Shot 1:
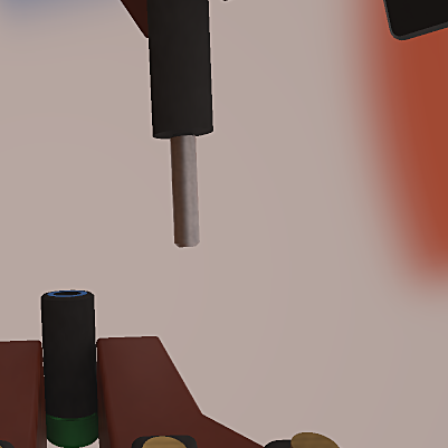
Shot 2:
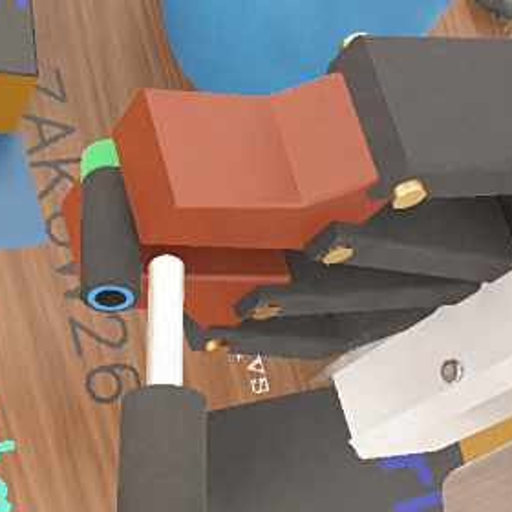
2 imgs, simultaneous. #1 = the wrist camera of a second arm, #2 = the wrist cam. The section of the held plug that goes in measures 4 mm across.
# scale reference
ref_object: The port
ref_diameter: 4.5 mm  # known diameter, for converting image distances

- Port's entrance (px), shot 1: (67, 293)
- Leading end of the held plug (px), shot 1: (187, 246)
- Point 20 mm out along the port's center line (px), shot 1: (62, 166)
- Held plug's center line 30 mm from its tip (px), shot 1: (179, 56)
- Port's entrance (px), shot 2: (110, 298)
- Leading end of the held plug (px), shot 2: (166, 262)
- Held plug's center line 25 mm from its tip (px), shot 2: (162, 462)
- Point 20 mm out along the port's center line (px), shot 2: (110, 431)
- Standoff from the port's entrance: 6.6 mm
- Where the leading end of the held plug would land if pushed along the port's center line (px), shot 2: (165, 214)
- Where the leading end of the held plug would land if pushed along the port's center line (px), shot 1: (187, 287)
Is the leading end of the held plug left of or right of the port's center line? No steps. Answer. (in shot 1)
Right
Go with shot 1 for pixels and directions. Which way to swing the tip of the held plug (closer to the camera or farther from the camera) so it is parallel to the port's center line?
Farther
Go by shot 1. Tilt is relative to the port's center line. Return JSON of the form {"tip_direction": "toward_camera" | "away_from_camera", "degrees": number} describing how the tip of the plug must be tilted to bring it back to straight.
{"tip_direction": "away_from_camera", "degrees": 2}
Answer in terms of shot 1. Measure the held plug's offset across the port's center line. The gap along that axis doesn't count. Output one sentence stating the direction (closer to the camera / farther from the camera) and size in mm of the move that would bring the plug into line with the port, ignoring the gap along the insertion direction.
Move it 4.5 mm closer to the camera.
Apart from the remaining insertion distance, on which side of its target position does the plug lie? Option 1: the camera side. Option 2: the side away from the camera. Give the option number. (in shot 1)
2
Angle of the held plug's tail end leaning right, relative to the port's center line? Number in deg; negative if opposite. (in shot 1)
-1
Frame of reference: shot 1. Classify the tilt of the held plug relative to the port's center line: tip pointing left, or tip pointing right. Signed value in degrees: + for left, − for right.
-1
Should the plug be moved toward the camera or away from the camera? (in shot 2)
away from the camera
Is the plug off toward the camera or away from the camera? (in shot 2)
toward the camera
